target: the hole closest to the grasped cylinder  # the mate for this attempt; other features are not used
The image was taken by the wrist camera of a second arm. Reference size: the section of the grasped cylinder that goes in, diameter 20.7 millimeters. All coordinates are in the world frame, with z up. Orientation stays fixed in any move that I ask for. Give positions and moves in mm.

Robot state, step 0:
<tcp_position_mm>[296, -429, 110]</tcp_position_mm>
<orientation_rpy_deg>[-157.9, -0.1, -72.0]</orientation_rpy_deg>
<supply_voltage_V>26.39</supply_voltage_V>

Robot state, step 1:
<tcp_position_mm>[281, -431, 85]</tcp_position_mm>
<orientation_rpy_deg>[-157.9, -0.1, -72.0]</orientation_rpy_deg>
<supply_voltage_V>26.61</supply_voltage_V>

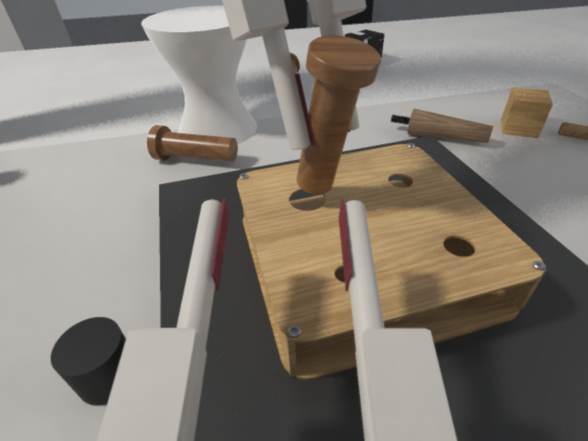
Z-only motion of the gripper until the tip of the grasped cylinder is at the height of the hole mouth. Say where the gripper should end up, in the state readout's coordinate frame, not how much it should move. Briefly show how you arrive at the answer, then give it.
Now at [281, -431, 85]
Move by [0, 0, -12]
x: 281 + 0 = 281
y: -431 + 0 = -431
z: 85 - 12 = 73
Answer: [281, -431, 73]
